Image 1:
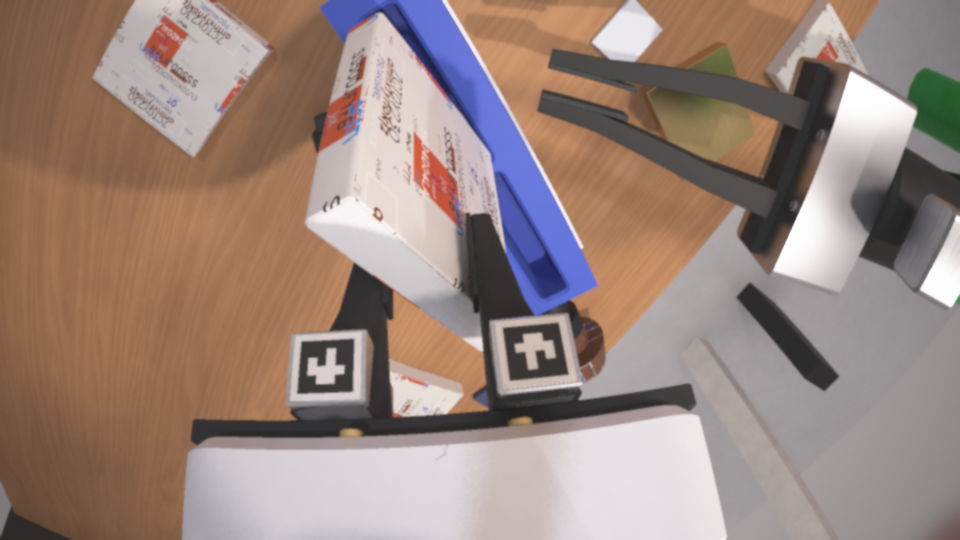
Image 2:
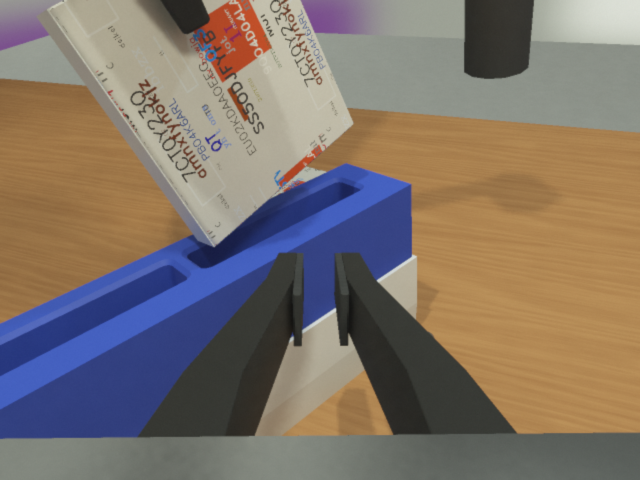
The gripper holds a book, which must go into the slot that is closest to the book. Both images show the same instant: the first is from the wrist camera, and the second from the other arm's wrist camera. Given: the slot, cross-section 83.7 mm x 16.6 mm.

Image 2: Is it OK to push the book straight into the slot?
No. Swing the book's back end 19° right, pivoting on its leading end. Shift the book 3 mm left and 1 mm closer to the camera. Then guide it straight in.

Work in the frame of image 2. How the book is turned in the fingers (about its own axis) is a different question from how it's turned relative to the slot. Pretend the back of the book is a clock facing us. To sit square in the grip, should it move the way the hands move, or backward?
It should move the way the hands move, 29°.

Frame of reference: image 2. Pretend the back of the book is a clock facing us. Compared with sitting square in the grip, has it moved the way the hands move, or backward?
It has moved backward, 29°.
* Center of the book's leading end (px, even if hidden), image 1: (426, 98)
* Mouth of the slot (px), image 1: (429, 93)
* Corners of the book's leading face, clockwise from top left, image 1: (347, 31), (379, 10), (490, 155), (463, 168)
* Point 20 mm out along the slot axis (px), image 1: (429, 107)
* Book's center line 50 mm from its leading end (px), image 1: (428, 190)
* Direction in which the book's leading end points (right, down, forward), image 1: [-0.10, -0.82, 0.57]
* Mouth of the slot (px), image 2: (280, 216)
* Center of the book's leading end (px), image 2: (280, 178)
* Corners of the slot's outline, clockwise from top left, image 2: (182, 252), (337, 177), (363, 186), (204, 267)
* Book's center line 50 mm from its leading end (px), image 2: (217, 64)
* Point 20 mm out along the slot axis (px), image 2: (273, 173)
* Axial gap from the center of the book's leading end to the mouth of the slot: 17 mm
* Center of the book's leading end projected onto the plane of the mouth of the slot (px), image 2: (286, 214)
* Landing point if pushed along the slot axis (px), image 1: (426, 87)
